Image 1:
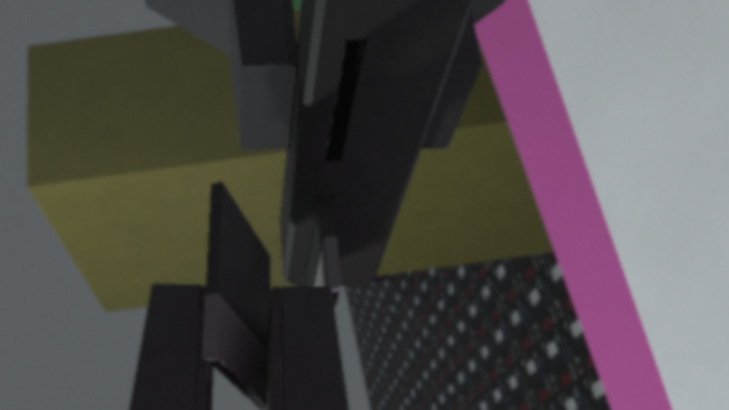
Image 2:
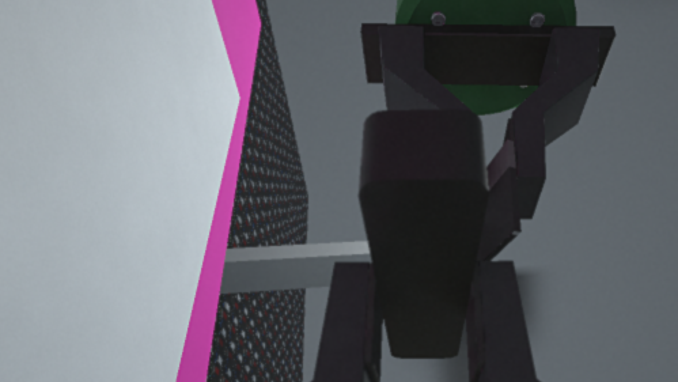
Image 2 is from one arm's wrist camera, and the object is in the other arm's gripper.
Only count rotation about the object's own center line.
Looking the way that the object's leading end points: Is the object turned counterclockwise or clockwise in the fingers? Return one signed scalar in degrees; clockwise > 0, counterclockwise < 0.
-22.2

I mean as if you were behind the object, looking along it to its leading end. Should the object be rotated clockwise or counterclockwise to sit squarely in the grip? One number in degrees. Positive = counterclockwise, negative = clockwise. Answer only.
-22.2

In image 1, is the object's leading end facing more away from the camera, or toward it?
away

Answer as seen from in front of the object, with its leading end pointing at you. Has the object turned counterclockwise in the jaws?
no
